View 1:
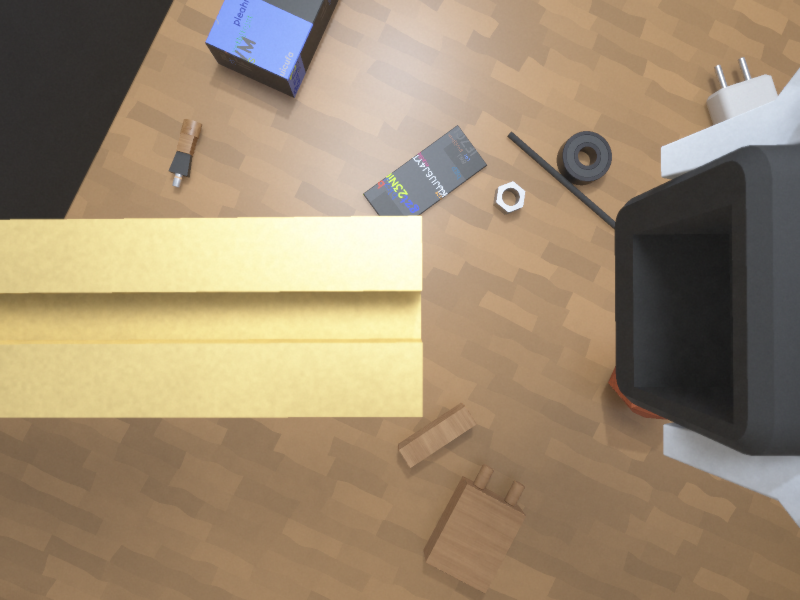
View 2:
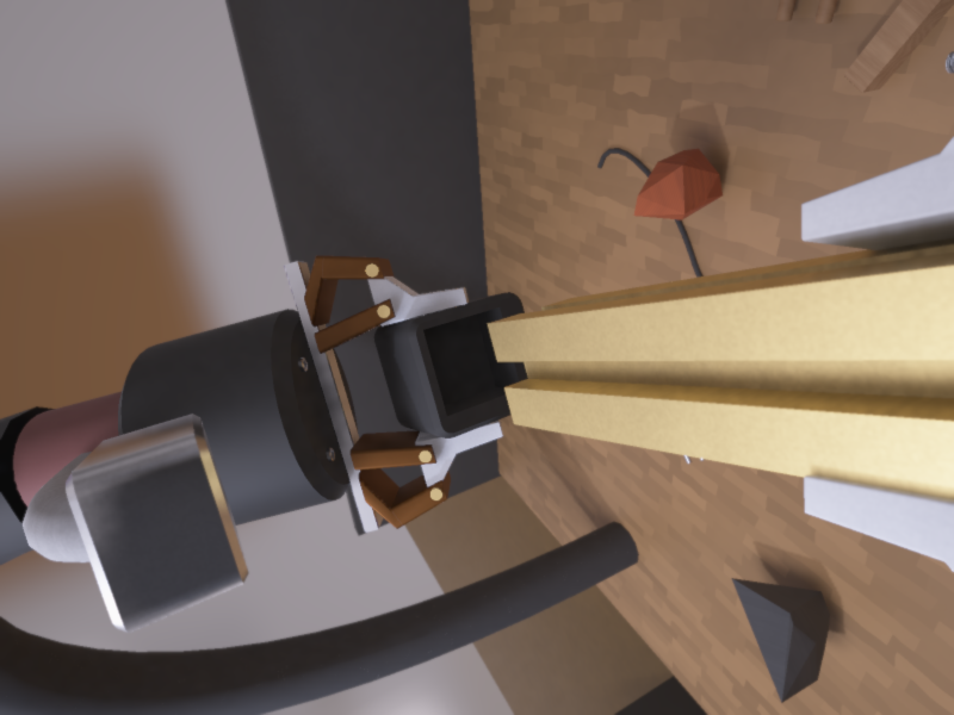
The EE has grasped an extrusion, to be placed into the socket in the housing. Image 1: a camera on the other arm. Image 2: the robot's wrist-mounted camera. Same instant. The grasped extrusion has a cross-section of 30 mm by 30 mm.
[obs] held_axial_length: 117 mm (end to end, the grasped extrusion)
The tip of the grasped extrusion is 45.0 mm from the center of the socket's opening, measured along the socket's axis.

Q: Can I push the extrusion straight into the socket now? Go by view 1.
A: Yes. It's lined up and straight, so push it straight in.

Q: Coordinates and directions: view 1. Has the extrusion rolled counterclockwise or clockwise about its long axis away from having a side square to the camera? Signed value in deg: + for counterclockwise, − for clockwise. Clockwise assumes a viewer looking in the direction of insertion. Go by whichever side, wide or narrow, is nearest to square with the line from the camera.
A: -1

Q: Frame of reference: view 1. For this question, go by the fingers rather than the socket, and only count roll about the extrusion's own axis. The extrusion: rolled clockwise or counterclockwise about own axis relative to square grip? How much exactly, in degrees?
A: Counterclockwise, 16°
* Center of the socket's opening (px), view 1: (674, 312)
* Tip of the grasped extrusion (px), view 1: (420, 314)
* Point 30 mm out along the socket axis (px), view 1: (504, 313)
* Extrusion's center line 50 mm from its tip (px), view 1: (144, 315)
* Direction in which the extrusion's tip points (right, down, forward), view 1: [1.00, -0.01, -0.02]
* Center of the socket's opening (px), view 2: (474, 360)
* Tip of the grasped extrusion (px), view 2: (543, 359)
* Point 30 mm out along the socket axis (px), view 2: (516, 360)
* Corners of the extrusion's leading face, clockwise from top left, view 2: (487, 323), (570, 298), (593, 391), (513, 424)
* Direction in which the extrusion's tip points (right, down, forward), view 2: [-0.45, 0.01, 0.89]
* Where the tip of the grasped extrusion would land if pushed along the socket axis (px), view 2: (474, 360)
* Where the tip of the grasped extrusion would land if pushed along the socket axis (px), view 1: (673, 312)
